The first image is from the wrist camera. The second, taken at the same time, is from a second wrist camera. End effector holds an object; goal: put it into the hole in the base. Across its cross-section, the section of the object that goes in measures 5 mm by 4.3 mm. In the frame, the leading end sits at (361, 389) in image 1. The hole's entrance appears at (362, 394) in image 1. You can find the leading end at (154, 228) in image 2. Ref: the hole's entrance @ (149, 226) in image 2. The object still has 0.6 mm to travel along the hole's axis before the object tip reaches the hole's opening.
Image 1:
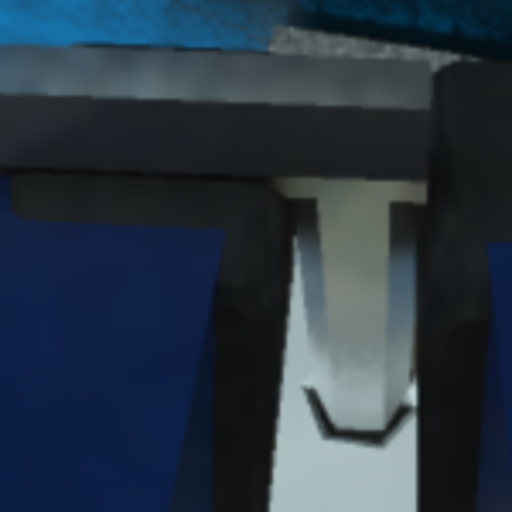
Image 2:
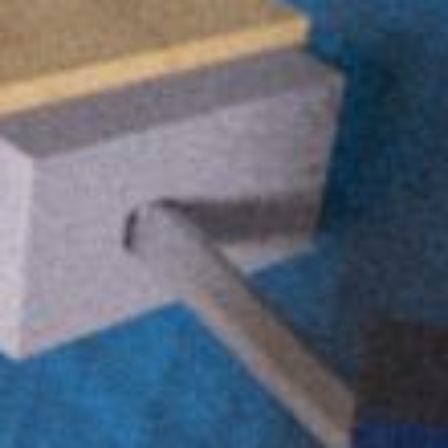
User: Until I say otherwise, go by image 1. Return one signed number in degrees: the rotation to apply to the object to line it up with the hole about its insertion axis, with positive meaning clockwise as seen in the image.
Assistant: 8.0

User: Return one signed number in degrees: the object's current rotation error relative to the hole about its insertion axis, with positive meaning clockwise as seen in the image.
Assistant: -8.0

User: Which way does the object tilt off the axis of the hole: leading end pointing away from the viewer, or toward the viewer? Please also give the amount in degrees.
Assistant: 12.1° away

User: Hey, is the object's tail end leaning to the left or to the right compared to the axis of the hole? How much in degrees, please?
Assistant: 0.6° left

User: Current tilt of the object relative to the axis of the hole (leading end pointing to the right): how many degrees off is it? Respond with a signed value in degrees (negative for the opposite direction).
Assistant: 0.6

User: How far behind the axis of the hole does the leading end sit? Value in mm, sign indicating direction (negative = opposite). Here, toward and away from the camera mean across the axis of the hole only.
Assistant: 0

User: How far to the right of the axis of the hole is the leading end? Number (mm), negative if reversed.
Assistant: 0
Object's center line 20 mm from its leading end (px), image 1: (359, 303)
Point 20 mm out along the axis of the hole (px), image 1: (368, 222)
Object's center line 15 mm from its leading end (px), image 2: (255, 327)
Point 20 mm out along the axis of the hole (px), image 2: (327, 343)
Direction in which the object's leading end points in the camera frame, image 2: [-0.62, -0.59, 0.52]
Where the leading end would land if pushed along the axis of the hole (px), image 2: (150, 225)
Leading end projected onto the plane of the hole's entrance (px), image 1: (361, 394)
